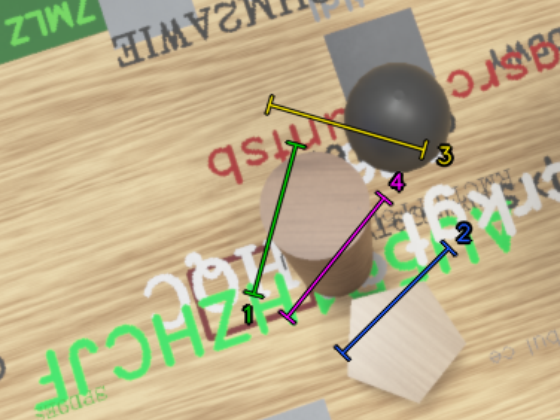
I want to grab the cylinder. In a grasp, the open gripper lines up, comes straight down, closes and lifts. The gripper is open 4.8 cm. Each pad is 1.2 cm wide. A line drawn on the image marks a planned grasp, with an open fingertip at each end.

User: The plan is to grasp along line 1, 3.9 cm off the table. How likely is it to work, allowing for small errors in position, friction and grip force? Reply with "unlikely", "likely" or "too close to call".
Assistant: unlikely
